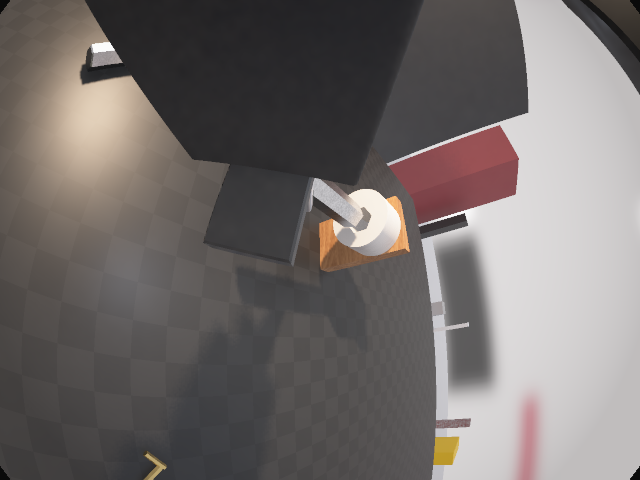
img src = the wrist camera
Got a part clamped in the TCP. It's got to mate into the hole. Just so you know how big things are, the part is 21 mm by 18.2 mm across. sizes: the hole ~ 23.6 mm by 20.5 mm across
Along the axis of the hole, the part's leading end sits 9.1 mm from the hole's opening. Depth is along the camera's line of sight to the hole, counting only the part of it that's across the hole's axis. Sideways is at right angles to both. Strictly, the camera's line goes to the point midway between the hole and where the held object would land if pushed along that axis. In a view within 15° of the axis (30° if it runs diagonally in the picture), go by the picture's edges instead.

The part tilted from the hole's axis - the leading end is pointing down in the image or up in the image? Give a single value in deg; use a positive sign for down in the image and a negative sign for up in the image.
1.5
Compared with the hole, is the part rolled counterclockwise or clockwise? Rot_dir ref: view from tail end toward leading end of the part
Clockwise
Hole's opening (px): (359, 219)
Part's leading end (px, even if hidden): (352, 216)
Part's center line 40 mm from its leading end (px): (322, 193)
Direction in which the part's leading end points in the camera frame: [0.60, 0.32, 0.73]
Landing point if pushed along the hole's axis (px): (358, 220)
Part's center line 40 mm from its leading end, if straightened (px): (321, 194)
